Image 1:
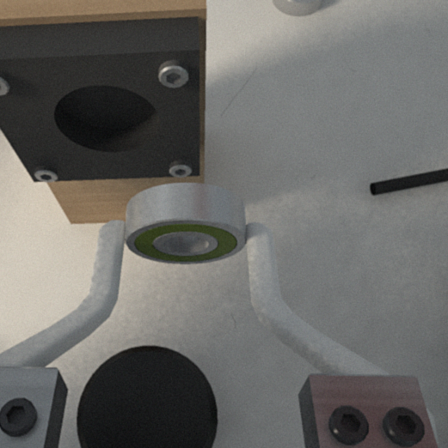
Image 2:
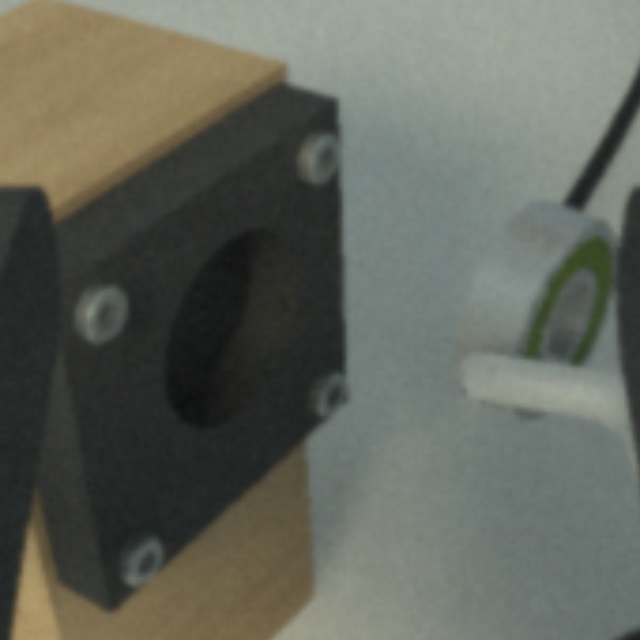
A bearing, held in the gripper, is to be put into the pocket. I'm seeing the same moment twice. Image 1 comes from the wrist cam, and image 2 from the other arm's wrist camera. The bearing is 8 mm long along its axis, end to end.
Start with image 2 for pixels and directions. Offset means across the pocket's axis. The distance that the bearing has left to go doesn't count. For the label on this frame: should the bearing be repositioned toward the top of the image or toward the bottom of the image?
Bottom

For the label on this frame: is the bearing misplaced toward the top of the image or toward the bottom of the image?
Top

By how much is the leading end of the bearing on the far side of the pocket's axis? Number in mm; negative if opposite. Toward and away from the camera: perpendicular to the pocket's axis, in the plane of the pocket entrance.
11.2

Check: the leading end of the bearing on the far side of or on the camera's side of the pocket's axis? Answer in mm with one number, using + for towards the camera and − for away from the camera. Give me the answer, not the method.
-11.2

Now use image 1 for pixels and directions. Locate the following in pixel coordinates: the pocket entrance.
[107, 122]

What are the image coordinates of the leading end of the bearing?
[185, 211]

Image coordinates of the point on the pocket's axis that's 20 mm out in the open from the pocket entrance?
[104, 194]

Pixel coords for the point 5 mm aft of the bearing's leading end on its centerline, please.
[185, 233]

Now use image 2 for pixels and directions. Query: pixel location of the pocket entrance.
[234, 329]

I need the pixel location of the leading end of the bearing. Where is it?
[512, 300]

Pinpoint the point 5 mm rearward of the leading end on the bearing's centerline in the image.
[549, 315]

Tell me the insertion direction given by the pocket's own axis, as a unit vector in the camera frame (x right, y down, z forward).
[-0.81, -0.32, 0.49]

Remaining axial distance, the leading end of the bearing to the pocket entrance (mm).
27.2 mm

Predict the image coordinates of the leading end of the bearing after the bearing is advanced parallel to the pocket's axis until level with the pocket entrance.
[324, 231]

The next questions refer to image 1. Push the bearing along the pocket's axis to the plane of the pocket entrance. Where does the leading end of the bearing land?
[182, 107]

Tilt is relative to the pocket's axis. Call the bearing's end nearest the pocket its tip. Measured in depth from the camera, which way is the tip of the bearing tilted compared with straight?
Toward the camera
